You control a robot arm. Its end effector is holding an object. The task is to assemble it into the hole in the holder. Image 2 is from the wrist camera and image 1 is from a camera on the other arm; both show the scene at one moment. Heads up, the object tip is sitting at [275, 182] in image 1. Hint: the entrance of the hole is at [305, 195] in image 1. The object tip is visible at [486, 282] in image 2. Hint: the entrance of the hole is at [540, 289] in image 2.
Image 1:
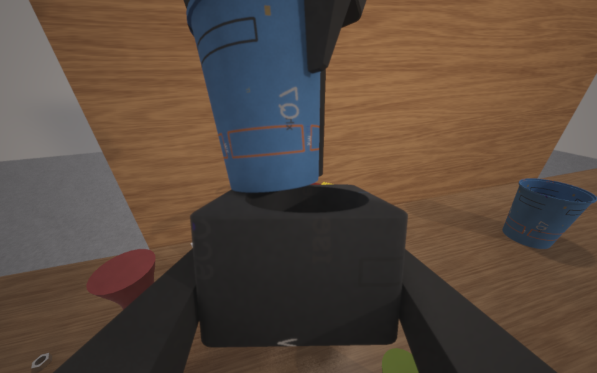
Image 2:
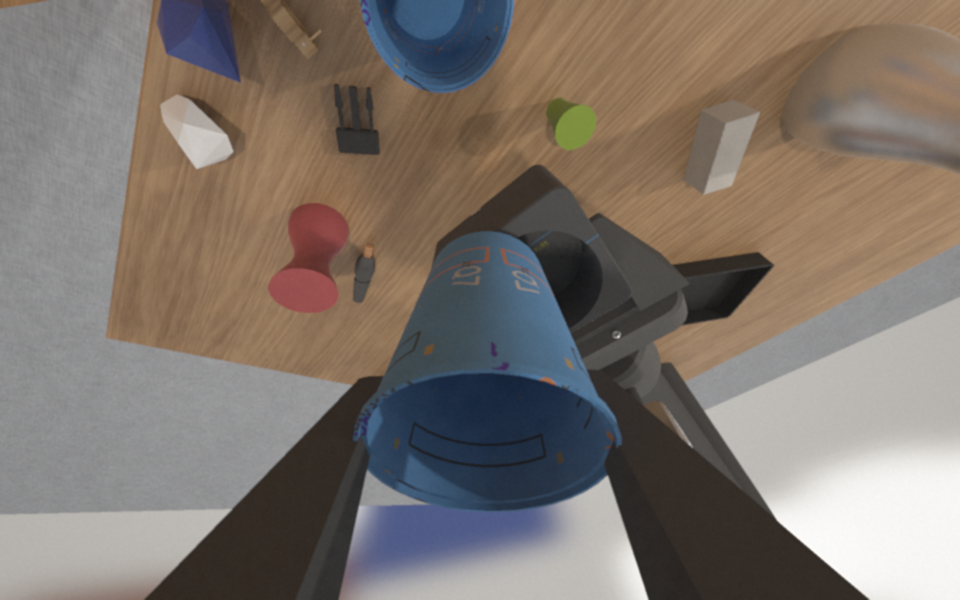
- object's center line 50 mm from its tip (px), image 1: [264, 84]
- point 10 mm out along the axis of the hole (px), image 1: [306, 173]
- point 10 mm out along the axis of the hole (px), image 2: [544, 301]
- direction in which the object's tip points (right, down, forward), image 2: [0.04, -0.59, 0.80]
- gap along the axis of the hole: 3.6 mm
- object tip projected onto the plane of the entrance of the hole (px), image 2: [485, 278]
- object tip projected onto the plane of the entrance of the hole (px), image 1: [275, 188]
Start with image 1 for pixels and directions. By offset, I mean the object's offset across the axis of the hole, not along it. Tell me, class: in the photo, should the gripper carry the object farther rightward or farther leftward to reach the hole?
It should carry it farther rightward.
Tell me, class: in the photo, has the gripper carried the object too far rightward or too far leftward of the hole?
It has carried it too far leftward.
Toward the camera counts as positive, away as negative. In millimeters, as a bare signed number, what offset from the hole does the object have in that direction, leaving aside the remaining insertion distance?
-19.7
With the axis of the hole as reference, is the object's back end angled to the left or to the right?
left
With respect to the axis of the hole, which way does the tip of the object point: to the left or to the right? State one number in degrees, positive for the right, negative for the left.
5
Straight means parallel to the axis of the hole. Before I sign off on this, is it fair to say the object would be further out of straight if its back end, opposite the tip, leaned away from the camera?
No
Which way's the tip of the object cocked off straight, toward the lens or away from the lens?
Away
